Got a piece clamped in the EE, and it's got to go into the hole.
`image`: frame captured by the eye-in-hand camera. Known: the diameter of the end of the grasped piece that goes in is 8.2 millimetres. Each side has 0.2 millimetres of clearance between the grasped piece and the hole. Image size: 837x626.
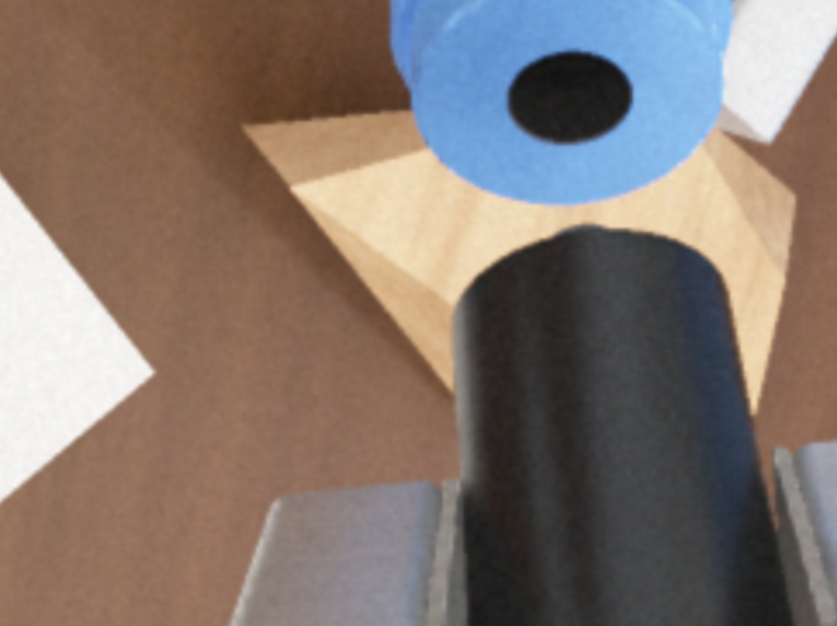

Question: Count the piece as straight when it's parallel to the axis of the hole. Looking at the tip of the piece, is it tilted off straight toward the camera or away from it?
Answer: Toward
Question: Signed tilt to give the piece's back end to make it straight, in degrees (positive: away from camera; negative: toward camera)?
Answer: -4°
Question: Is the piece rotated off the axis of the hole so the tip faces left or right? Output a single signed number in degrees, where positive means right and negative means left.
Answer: -1
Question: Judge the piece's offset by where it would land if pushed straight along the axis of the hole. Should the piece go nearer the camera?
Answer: Yes
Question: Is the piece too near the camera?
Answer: No
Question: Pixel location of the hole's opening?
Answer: (570, 99)
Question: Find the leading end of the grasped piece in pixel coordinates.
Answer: (583, 249)
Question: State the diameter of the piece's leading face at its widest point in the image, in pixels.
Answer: 82 px
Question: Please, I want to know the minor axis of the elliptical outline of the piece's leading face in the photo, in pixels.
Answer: 51 px
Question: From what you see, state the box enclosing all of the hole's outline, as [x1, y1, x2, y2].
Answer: [509, 53, 630, 143]
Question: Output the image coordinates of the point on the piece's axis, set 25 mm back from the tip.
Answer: (625, 583)
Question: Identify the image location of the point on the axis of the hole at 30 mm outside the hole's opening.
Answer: (603, 447)
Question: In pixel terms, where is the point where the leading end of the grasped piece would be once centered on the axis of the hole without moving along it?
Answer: (579, 196)
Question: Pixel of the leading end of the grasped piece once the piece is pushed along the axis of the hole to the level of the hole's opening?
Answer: (573, 151)
